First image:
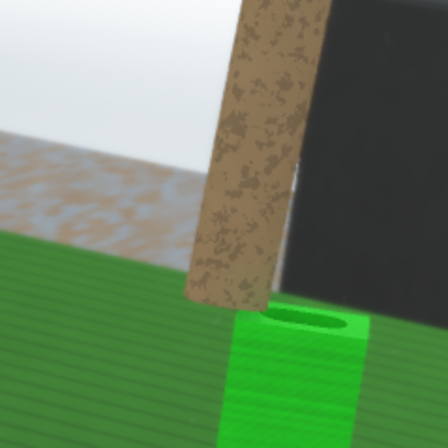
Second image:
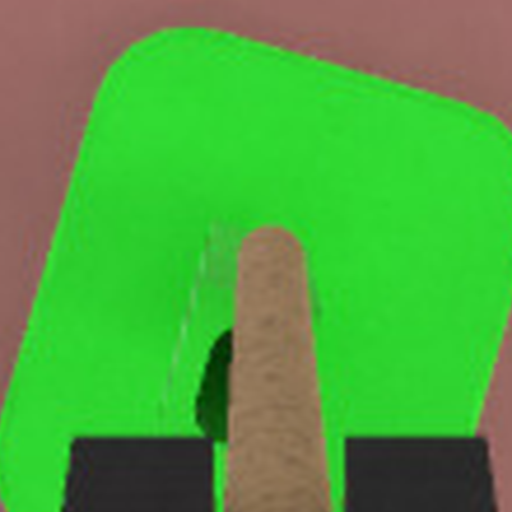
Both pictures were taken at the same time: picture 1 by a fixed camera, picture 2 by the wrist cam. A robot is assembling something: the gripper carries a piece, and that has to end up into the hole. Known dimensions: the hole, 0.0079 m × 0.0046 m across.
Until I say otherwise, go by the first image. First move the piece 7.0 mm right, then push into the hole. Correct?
No. Tilt the piece's back end 3° left, pivoting on its leading end. Twist it 13° clockwise, as seen from its back end. Then make that move, and slide it straight in.
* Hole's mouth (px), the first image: (303,318)
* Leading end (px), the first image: (225,301)
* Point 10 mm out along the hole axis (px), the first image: (321,206)
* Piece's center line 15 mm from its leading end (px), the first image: (259,134)
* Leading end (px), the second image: (269,282)
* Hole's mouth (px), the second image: (236,385)
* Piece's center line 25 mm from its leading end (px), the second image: (271,365)
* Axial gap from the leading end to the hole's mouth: 0.4 mm
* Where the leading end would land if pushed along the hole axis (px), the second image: (269,282)
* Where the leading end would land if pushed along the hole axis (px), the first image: (225,305)
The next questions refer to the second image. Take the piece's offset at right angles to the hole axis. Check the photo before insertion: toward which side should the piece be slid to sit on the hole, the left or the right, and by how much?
The left, 2.2 mm
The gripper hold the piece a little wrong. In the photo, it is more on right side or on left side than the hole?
Right side
